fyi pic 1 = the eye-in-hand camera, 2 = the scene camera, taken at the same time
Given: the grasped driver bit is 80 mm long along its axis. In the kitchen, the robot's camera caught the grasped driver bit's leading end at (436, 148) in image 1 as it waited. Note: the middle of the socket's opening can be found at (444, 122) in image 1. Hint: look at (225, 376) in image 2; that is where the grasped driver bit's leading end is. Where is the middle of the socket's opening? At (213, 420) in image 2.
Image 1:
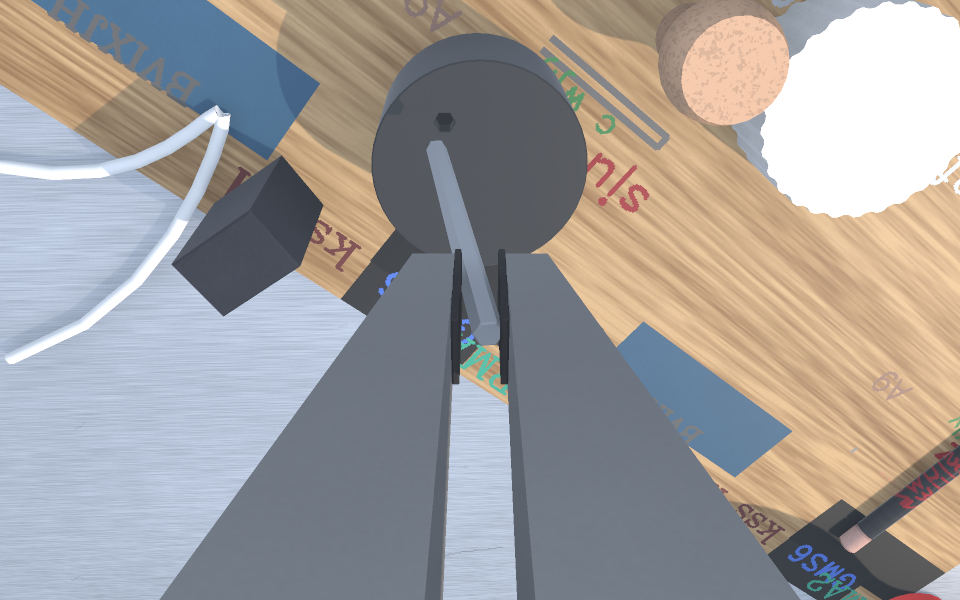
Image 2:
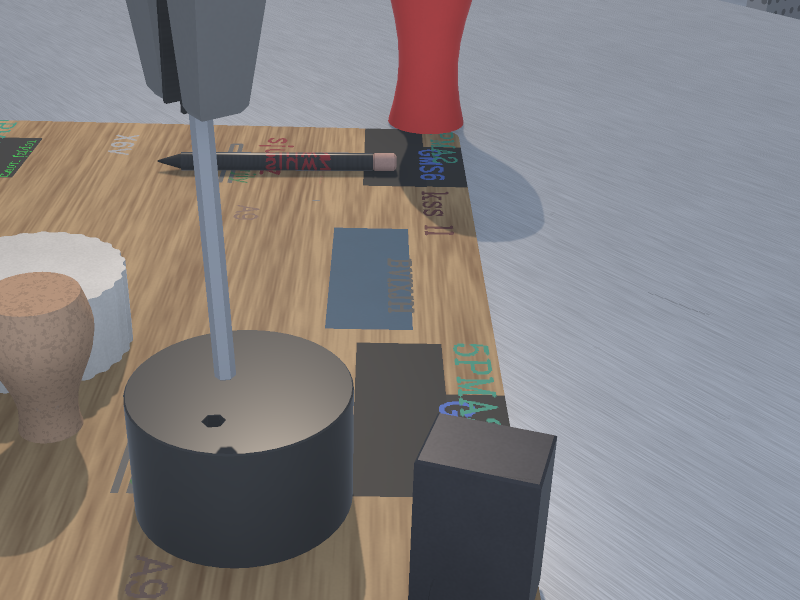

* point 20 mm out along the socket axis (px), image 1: (443, 148)
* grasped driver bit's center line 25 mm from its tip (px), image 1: (448, 190)
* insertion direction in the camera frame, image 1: [-0.03, -0.50, 0.87]
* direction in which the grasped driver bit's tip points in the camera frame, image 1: [-0.15, -0.52, 0.84]
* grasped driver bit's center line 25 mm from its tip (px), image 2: (215, 274)
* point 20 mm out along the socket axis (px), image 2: (209, 347)
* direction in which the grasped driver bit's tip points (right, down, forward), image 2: [0.02, 0.92, 0.38]
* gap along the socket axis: 0.0121 m
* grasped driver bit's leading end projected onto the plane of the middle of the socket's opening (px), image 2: (227, 420)
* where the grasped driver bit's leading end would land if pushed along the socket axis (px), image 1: (437, 133)
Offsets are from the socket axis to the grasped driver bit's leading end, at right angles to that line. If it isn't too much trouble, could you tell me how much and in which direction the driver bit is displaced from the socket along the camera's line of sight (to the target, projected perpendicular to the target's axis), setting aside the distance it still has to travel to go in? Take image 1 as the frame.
2.8 mm away from the camera
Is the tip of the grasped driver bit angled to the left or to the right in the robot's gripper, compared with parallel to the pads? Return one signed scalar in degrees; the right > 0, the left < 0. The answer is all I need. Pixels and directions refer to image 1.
-8.5
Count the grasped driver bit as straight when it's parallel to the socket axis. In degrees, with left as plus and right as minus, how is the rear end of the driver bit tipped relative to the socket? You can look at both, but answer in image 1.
-6.8°
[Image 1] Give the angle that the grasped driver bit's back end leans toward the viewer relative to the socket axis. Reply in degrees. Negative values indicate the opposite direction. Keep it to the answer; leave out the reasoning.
-1.1
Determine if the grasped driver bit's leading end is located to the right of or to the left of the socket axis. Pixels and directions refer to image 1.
left
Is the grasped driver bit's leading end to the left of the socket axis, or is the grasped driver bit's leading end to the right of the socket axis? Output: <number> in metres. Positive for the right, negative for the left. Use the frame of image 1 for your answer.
-0.0017
